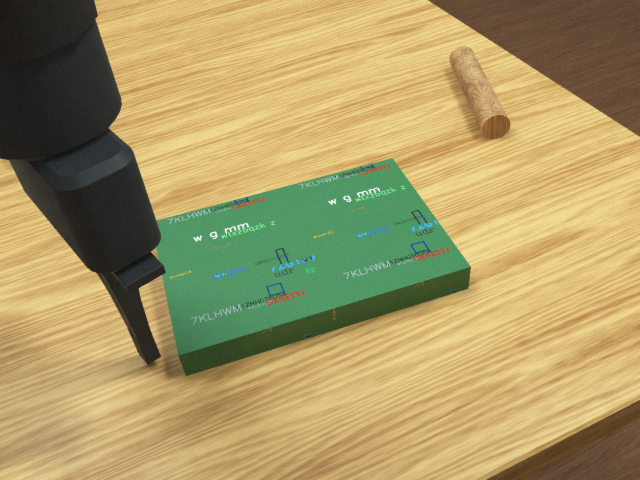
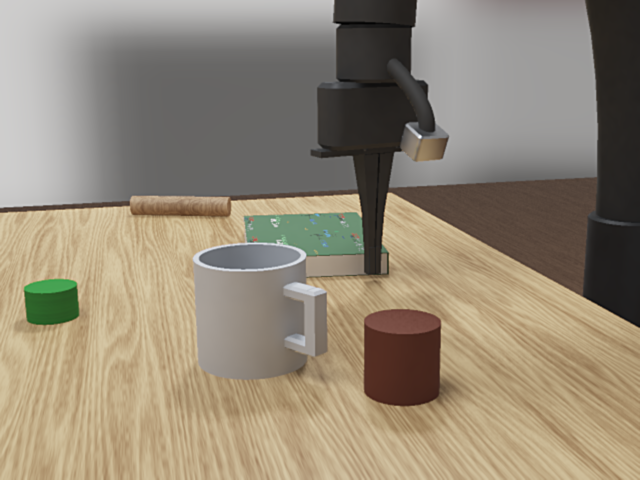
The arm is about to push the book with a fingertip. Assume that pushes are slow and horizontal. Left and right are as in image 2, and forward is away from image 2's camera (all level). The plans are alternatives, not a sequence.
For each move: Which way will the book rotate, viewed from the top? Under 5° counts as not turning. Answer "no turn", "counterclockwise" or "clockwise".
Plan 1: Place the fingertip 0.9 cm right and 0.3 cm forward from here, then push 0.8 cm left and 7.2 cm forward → counterclockwise
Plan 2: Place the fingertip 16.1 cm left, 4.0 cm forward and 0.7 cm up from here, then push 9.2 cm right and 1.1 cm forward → counterclockwise
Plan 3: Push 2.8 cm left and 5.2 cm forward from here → no turn
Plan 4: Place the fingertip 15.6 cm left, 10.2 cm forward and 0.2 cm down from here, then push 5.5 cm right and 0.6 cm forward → no turn
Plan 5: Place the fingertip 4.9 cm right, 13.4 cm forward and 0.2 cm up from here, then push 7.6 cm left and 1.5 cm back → no turn
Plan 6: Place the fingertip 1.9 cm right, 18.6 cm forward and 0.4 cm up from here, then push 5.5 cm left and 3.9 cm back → counterclockwise
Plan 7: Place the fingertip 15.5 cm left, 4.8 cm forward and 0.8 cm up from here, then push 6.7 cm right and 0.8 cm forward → counterclockwise
